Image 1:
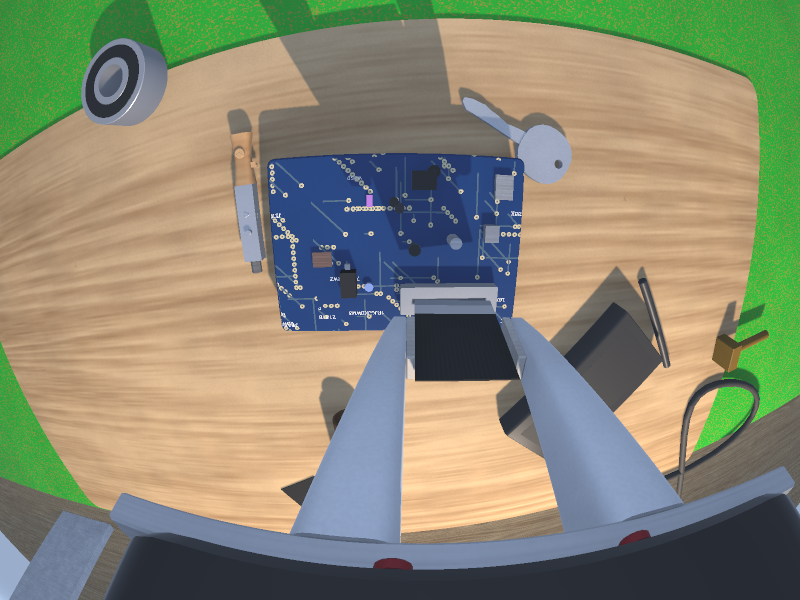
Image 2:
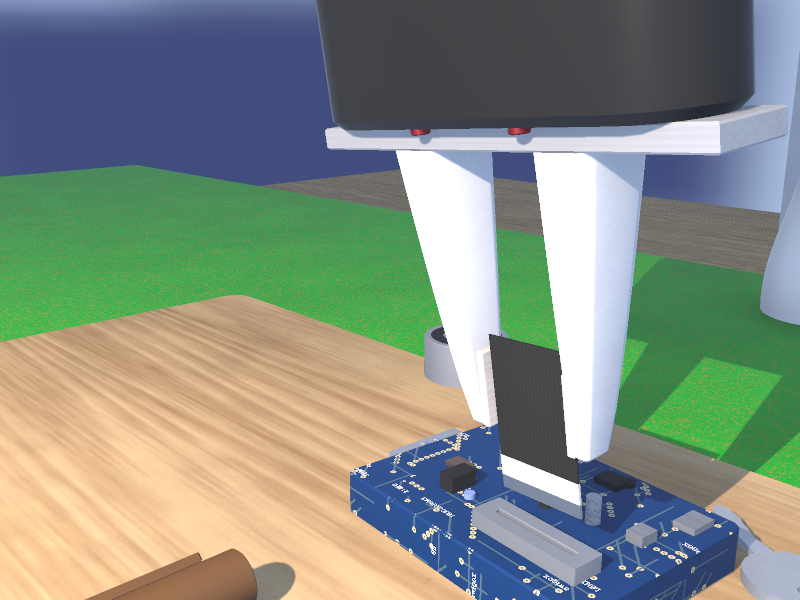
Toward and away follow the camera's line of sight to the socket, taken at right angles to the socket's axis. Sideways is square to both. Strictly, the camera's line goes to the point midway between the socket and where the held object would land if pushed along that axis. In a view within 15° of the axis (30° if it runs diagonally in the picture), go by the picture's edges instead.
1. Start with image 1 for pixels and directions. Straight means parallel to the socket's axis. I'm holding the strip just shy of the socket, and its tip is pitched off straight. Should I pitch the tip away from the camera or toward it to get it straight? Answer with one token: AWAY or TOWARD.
AWAY
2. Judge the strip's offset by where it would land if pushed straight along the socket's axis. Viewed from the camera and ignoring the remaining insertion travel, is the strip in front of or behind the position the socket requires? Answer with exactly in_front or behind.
in_front
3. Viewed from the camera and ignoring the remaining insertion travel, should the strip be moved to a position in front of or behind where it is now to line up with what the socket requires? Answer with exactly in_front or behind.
behind
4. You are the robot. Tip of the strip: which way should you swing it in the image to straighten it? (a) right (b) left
b
